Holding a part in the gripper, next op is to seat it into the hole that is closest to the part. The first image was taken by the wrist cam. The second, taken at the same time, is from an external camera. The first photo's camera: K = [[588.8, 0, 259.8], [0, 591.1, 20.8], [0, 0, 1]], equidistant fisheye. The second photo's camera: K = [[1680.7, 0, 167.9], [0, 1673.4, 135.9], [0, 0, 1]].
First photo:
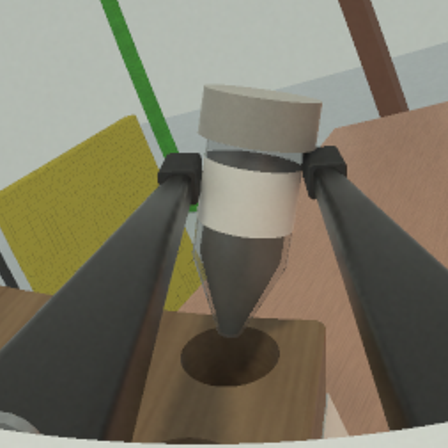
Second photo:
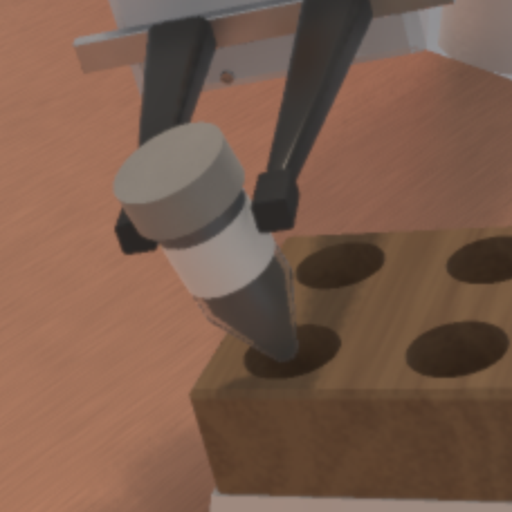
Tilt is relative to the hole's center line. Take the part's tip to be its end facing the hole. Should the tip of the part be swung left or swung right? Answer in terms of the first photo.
It should be swung right.
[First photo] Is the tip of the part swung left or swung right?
It's swung left.
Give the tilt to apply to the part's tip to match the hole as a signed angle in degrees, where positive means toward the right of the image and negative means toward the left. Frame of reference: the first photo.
+12°
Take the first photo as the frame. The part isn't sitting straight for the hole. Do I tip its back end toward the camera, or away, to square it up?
Toward
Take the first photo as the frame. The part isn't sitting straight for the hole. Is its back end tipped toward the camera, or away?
Away
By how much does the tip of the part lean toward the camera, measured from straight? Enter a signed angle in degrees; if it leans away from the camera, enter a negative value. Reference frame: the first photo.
9°
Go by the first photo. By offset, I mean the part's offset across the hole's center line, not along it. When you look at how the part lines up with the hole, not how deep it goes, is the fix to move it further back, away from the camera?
No
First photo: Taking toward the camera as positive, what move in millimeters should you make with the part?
6.5 mm
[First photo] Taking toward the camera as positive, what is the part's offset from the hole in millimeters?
-6.5 mm
